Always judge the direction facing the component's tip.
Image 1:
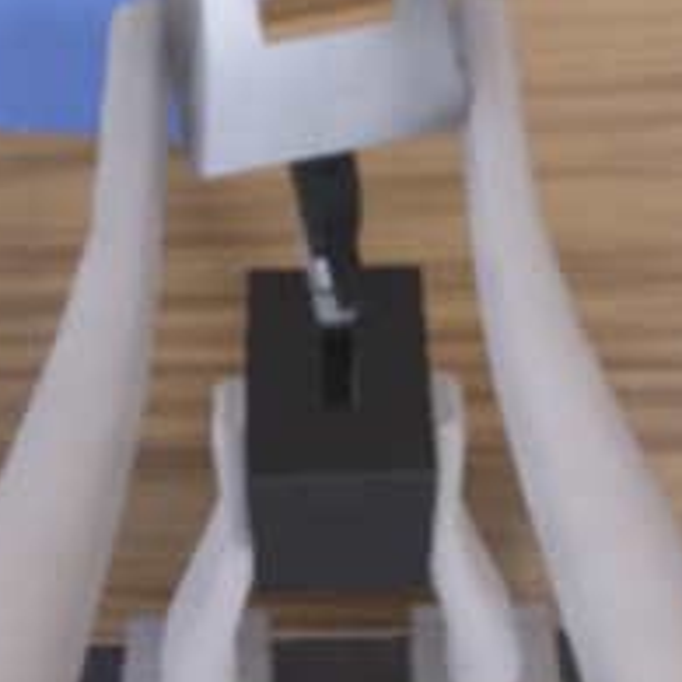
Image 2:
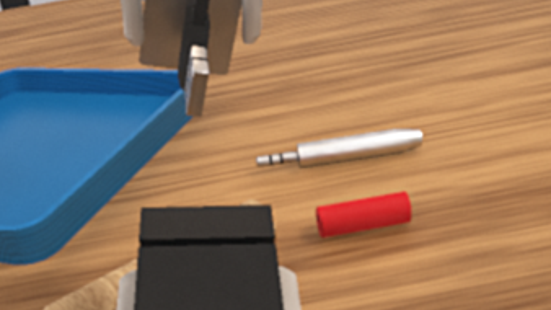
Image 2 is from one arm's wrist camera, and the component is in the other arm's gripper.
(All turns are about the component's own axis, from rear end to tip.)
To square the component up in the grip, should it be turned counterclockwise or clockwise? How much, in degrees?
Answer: 10 degrees counterclockwise
